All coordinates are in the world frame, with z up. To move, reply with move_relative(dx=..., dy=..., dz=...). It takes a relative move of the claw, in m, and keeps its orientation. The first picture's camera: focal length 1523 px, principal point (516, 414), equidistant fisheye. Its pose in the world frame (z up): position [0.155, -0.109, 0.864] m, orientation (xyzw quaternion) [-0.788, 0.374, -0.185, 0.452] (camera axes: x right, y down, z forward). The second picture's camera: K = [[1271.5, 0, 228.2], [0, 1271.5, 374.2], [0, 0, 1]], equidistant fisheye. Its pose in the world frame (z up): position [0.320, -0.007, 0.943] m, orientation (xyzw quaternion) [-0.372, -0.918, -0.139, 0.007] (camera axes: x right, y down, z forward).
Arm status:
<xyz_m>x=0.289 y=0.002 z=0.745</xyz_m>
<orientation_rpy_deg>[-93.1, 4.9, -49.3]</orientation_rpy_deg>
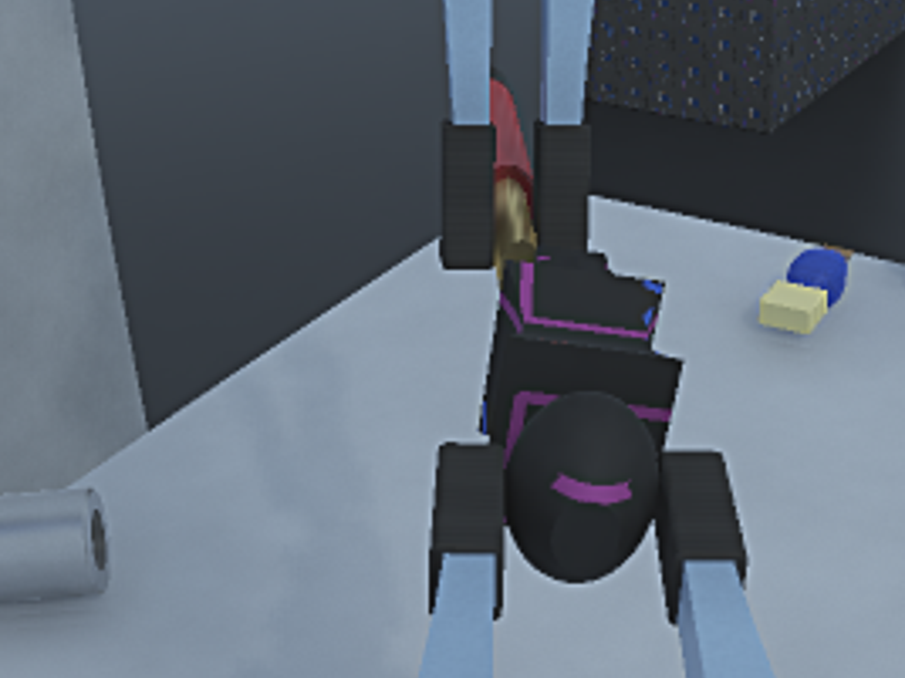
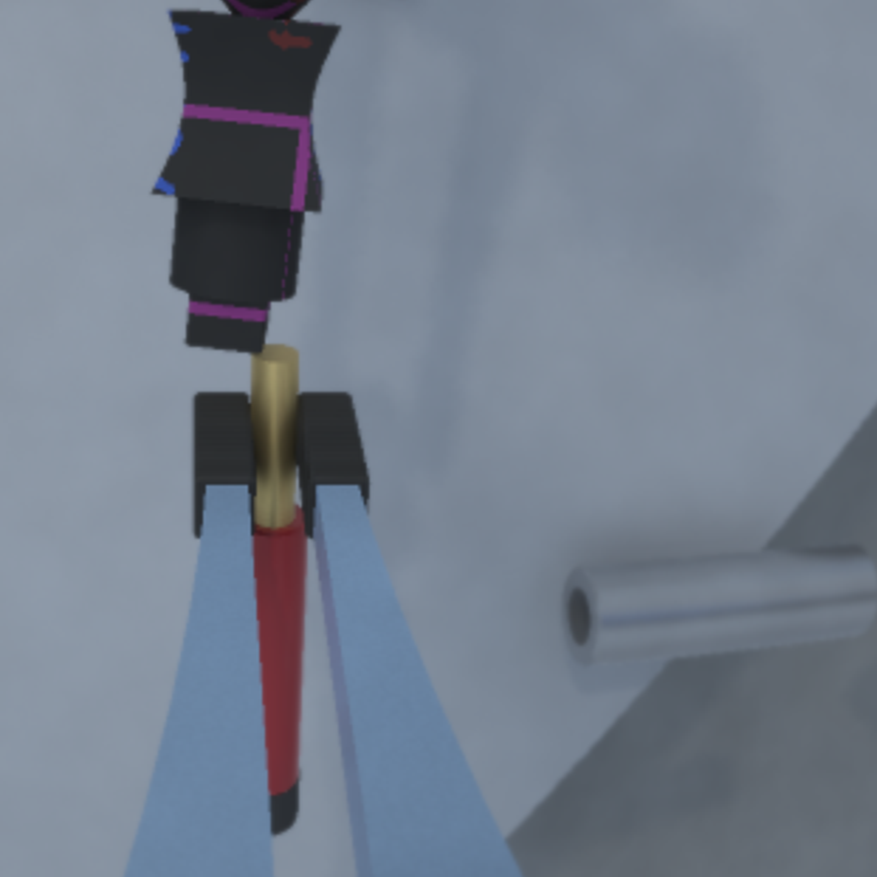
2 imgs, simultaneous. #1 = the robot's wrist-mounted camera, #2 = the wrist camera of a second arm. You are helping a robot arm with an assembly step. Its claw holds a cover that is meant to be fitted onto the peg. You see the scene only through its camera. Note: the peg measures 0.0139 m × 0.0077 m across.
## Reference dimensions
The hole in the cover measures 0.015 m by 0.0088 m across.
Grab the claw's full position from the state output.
x=0.289 y=0.002 z=0.745
